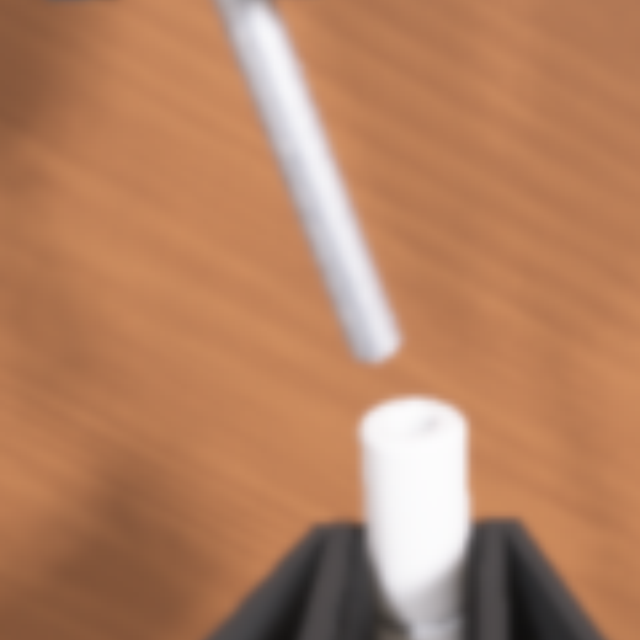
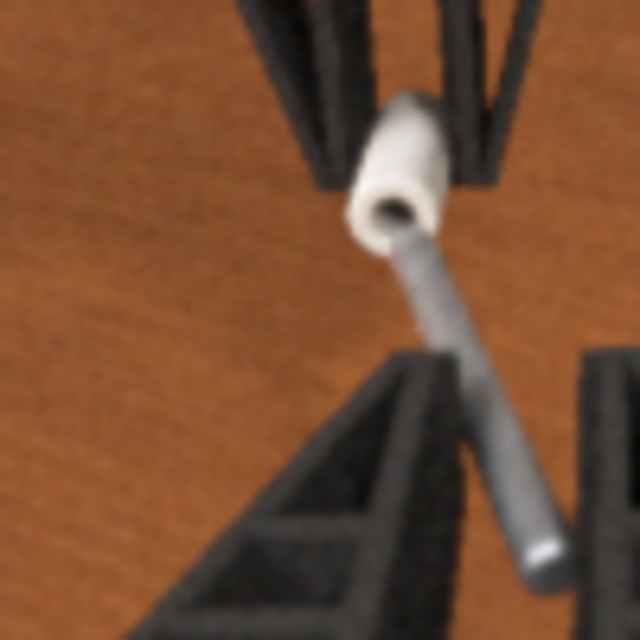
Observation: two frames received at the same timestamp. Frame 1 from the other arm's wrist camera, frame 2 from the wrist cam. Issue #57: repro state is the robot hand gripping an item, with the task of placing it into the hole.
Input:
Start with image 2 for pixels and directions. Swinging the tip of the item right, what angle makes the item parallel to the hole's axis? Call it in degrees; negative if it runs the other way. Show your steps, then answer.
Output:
Tip at (411, 244)
50 mm back along its center line: (548, 559)
If it were straight, that would be at (331, 597)
The difference has a component of 202.0 px right
At about 15.64 px/mm, that's 202.0 / 15.64 = 12.9 mm
Its tail end leans asin(12.9 / 50) = 15° that way, so its tip points left
So: 15
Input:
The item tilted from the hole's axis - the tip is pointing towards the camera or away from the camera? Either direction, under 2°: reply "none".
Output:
away
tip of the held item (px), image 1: (378, 351)
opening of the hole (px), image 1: (411, 422)
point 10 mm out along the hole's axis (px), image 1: (406, 311)
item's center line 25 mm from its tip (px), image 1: (265, 56)
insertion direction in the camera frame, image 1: [0.02, 0.90, 0.44]
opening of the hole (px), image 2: (394, 219)
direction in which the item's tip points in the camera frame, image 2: [-0.26, -0.38, 0.89]
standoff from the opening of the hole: 6.8 mm
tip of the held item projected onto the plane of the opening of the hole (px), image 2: (418, 212)
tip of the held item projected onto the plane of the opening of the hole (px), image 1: (382, 427)
